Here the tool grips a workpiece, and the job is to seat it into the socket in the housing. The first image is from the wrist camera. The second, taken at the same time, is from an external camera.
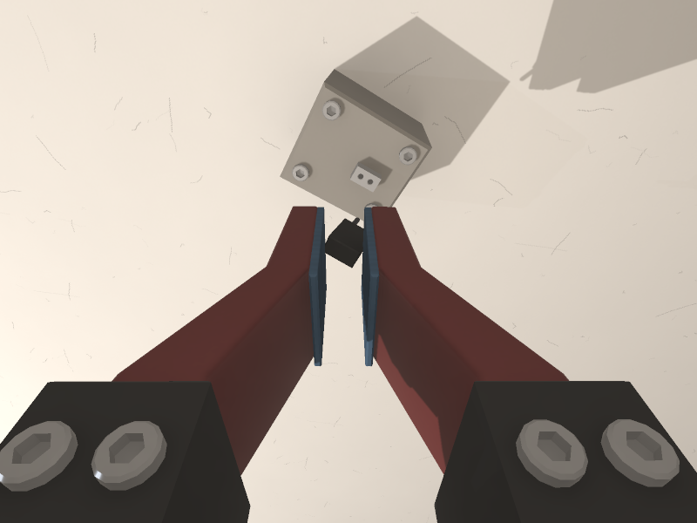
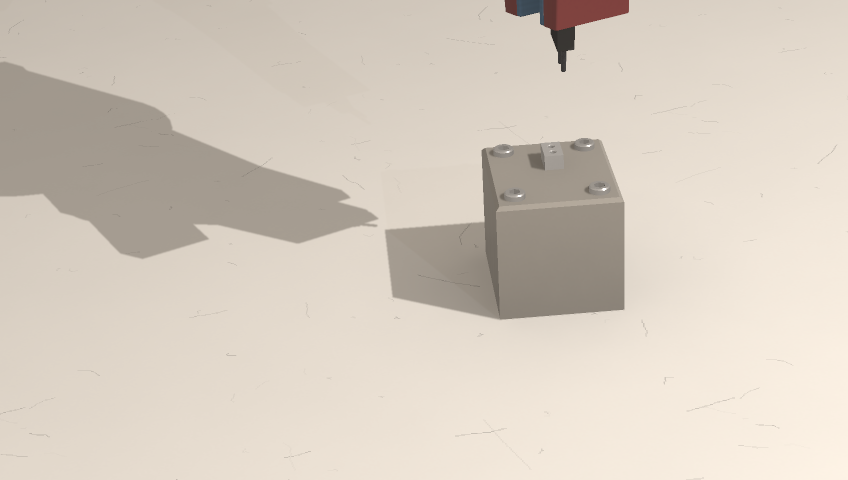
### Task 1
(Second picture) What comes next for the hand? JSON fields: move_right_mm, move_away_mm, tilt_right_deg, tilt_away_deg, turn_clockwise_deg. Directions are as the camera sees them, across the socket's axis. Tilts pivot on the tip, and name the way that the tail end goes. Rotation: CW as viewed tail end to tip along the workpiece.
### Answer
{"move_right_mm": -3.1, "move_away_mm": -2.2, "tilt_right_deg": -2, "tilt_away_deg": 15, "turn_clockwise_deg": 5}
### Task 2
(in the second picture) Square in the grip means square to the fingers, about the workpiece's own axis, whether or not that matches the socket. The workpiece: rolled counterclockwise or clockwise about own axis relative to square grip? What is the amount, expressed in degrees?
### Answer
24 deg clockwise
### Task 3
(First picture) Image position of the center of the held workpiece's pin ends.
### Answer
(363, 222)
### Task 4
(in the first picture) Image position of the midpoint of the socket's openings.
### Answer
(365, 179)
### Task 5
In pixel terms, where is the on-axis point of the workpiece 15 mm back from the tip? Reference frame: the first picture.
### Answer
(347, 243)
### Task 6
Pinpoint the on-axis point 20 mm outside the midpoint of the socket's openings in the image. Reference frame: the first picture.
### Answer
(363, 206)
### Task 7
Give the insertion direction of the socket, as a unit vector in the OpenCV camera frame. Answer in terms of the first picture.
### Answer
[0.05, -0.55, 0.83]
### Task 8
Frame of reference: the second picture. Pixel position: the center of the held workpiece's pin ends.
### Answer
(561, 66)
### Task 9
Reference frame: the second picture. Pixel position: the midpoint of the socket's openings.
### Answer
(552, 149)
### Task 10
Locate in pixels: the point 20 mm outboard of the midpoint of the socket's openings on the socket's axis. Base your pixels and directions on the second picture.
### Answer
(550, 79)
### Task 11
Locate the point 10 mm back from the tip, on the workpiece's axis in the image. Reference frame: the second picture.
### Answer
(562, 35)
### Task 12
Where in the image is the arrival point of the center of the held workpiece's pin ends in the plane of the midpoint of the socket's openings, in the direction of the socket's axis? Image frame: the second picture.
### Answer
(563, 145)
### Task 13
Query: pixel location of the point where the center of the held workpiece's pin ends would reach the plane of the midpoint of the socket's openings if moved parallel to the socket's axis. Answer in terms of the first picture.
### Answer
(365, 190)
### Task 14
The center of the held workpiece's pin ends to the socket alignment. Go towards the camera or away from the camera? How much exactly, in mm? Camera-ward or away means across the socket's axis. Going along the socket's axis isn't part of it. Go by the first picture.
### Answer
3.7 mm towards
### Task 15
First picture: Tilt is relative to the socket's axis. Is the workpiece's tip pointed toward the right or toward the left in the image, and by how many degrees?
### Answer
Toward the right, 13°
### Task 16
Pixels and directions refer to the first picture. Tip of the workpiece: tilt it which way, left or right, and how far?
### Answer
13° to the left
